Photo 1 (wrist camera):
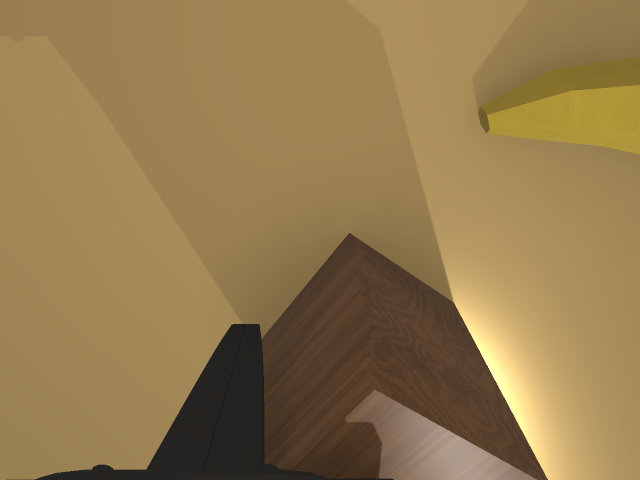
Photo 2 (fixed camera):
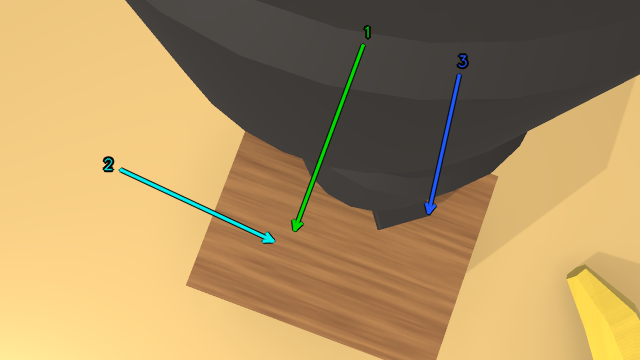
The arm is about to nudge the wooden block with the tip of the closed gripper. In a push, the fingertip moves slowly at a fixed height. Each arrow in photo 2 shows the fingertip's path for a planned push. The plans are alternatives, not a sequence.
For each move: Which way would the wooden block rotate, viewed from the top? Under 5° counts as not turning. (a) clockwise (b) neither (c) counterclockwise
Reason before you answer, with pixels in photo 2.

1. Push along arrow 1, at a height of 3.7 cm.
Center of mass: [338, 231]
Path: [363, 45] to [294, 229]
Looking along the push, its line passes 1.4 cm right of the center of mass.
Pushing on the right turns it counterclockwise.
Answer: c

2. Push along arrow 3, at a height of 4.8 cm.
Center of mass: [338, 231]
Path: [459, 75] to [428, 212]
Looking along the push, its line passes 2.7 cm left of the center of mass.
Pushing on the left turns it clockwise.
Answer: a
